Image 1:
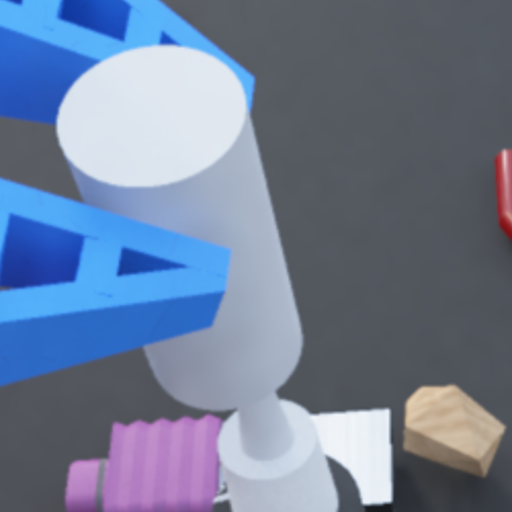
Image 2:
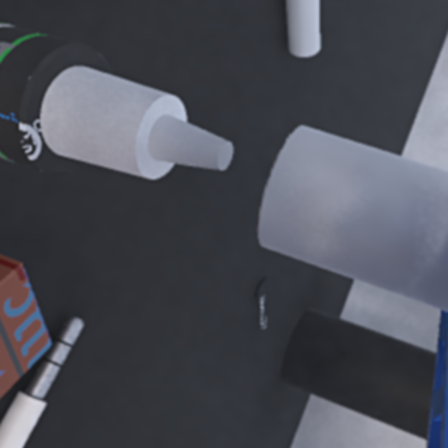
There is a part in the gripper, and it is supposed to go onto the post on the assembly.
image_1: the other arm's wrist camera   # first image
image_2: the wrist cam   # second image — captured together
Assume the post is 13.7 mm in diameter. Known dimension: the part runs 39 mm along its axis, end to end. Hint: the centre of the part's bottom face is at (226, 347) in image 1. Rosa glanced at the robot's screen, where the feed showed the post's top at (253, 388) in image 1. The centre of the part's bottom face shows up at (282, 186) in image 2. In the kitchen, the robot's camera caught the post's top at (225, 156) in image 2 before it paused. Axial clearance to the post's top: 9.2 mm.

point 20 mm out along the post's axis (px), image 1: (222, 275)
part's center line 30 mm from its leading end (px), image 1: (172, 178)
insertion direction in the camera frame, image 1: [0.02, 0.62, 0.78]
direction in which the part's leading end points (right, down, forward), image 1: [0.00, 0.53, 0.85]
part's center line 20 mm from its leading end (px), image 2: (425, 233)
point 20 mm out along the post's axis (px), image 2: (360, 195)
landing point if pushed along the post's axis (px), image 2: (223, 168)
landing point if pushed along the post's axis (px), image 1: (241, 396)
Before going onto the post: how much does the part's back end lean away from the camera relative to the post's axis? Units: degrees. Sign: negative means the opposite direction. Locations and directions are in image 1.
-6
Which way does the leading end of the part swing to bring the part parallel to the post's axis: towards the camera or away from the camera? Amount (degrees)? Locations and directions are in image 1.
towards, 6°
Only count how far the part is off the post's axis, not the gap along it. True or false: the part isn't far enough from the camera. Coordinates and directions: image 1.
True
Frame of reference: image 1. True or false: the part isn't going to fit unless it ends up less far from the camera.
False
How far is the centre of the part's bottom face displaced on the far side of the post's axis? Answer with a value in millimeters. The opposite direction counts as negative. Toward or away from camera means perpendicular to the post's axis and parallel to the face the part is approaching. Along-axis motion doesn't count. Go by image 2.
0.4
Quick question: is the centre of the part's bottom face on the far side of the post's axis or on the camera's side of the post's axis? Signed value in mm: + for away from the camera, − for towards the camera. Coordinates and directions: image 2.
0.4
